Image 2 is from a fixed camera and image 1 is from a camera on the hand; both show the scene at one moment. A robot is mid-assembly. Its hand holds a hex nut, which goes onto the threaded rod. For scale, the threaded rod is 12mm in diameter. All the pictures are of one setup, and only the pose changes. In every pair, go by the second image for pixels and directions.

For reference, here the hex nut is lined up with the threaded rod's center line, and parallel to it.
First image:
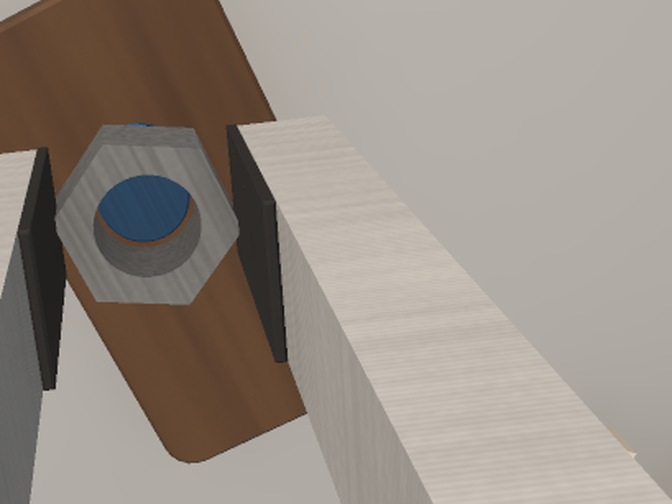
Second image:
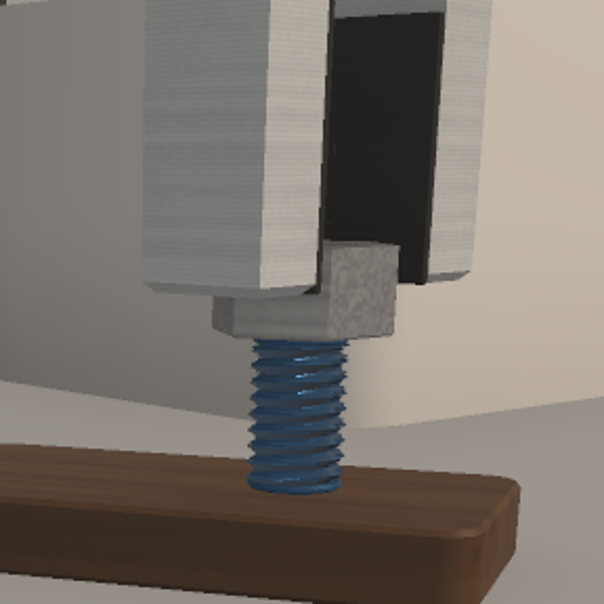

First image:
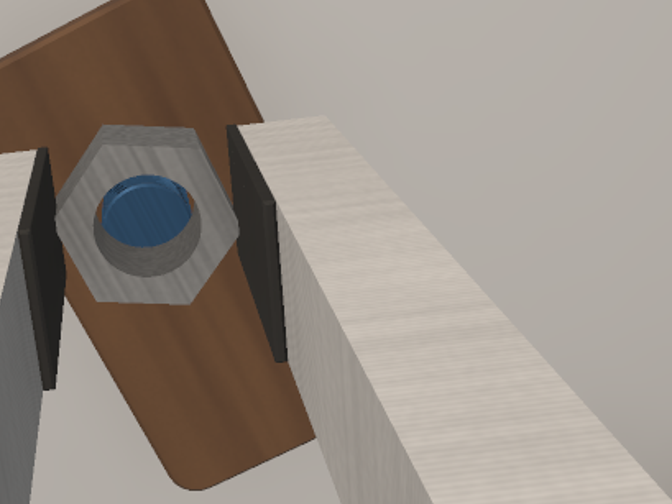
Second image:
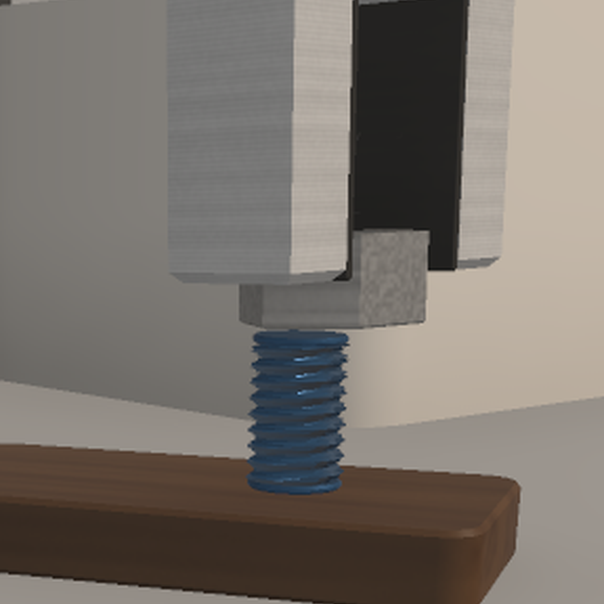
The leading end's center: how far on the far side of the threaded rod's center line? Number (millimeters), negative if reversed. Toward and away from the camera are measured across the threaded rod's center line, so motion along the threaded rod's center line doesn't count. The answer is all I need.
-2.3
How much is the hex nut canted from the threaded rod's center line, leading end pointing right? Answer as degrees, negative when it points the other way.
1.7
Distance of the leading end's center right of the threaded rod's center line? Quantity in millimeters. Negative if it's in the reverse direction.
3.4
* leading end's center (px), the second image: (330, 322)
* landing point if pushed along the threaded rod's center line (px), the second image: (329, 336)

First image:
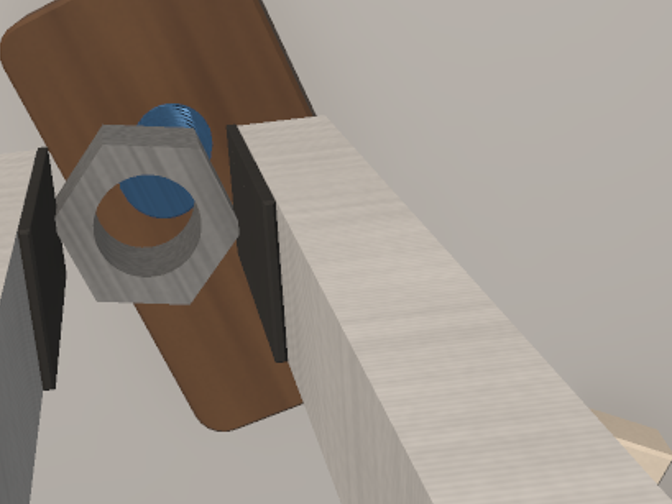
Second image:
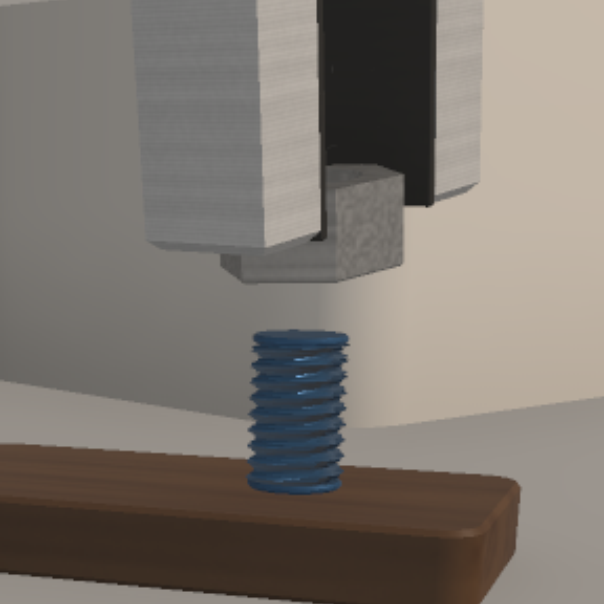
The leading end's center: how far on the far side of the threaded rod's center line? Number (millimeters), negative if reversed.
1.5
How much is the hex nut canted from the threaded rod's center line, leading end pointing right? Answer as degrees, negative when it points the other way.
4.0
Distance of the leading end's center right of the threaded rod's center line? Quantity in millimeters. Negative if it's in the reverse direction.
0.7
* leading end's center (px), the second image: (310, 267)
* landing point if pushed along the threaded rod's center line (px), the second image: (306, 332)

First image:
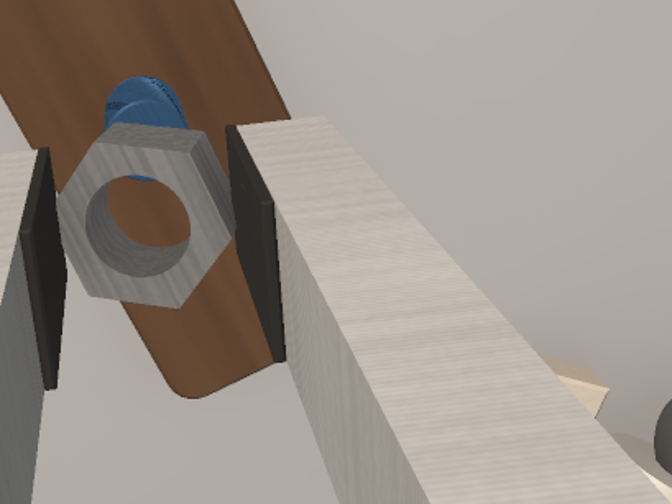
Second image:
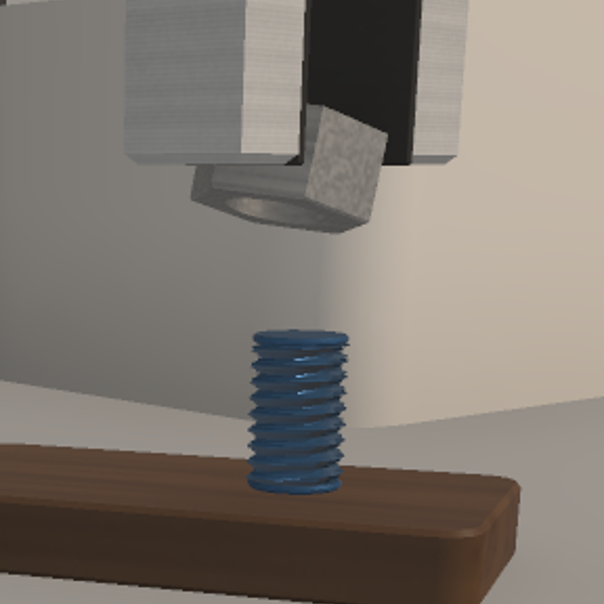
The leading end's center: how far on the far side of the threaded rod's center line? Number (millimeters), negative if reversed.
2.3
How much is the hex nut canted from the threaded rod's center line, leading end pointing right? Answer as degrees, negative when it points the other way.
-9.5
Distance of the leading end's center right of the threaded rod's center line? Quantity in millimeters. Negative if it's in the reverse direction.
-3.4
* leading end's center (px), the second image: (277, 212)
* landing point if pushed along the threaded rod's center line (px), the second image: (272, 331)

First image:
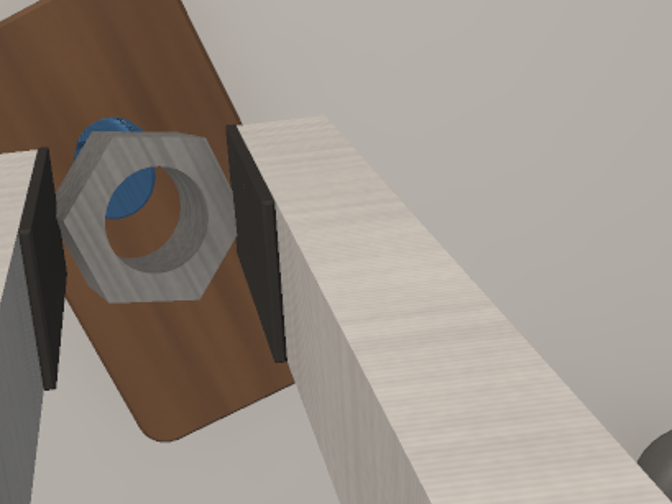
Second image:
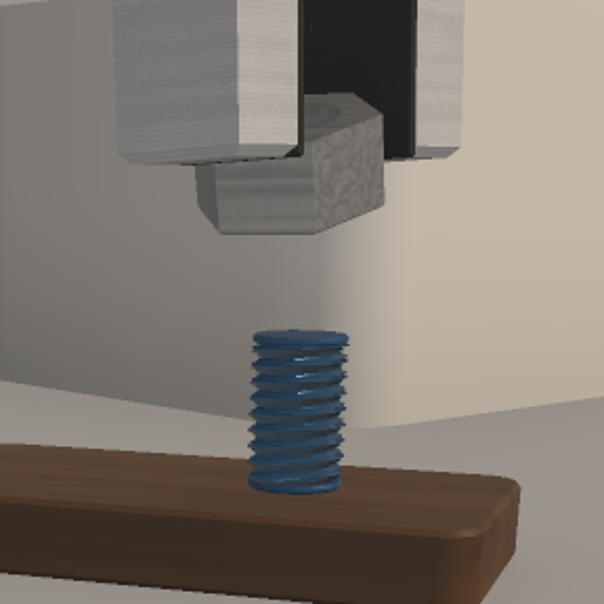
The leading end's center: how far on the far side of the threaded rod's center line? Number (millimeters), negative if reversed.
-1.5
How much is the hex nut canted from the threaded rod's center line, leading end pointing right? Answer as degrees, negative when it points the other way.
5.4
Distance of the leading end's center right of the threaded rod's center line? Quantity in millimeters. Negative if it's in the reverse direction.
-2.0
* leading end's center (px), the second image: (289, 208)
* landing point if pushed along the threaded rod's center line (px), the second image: (284, 335)

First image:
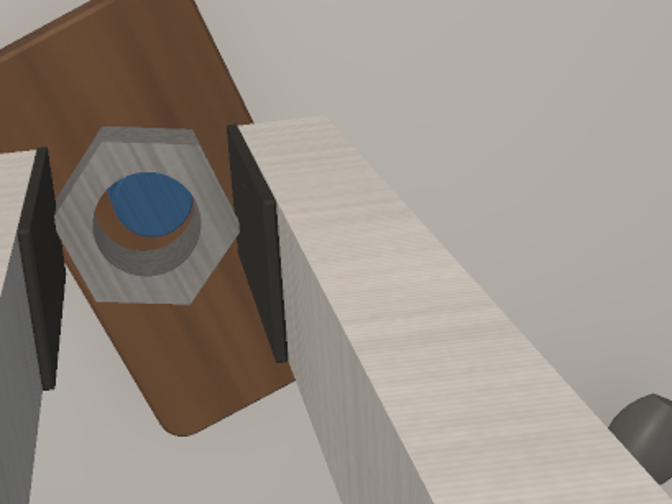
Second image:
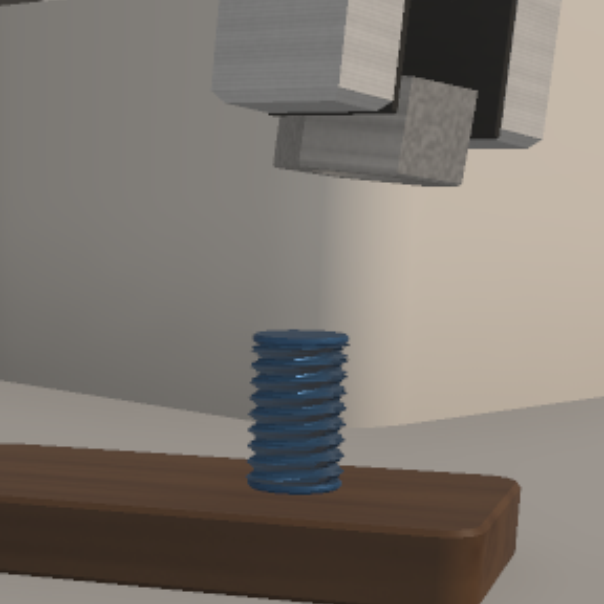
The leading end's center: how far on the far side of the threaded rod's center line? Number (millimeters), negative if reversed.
-0.3
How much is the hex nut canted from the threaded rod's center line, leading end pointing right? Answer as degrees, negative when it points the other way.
-5.9
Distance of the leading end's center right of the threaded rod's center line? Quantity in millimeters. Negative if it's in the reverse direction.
6.5
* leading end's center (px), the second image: (365, 176)
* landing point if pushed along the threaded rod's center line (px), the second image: (356, 335)
